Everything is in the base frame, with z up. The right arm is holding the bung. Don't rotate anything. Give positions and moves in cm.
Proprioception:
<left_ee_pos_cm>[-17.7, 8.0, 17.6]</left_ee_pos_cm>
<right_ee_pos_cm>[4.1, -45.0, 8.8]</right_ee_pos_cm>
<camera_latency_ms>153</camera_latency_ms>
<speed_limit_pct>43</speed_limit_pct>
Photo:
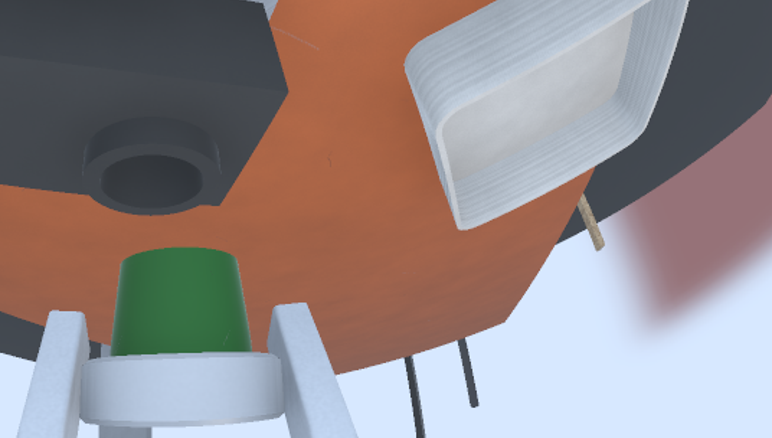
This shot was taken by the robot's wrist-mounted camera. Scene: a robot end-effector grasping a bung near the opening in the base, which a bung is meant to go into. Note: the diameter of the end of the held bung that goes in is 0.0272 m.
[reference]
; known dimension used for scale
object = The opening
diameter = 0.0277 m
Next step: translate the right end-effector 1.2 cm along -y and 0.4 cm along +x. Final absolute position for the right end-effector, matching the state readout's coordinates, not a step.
[4.5, -46.2, 8.8]
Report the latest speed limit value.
43%
